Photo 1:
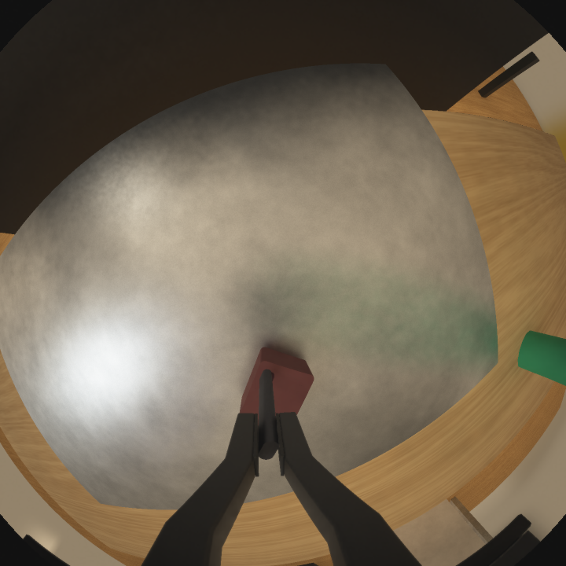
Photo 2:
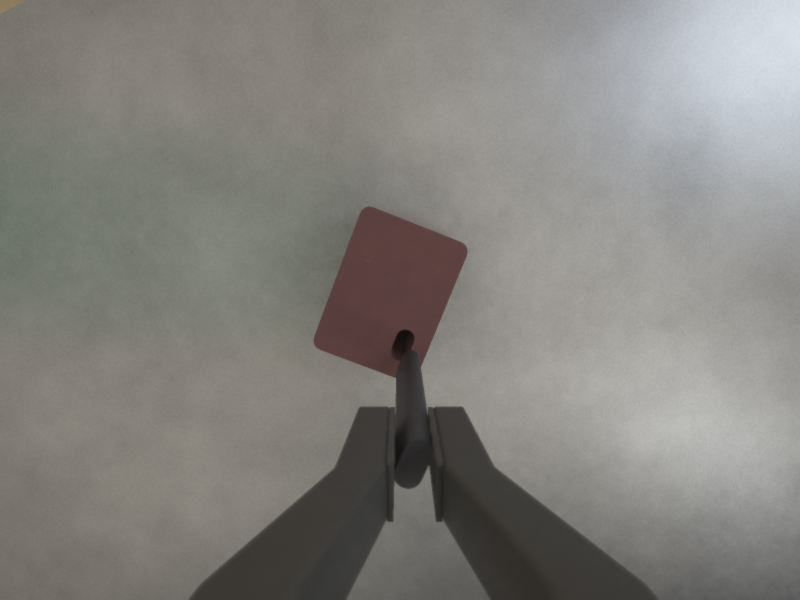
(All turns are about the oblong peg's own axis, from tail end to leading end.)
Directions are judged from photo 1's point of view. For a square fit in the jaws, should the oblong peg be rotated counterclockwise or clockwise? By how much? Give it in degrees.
Counterclockwise, 23.0°
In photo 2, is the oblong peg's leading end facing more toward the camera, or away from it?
Away
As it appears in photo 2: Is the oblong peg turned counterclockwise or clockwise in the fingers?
Clockwise
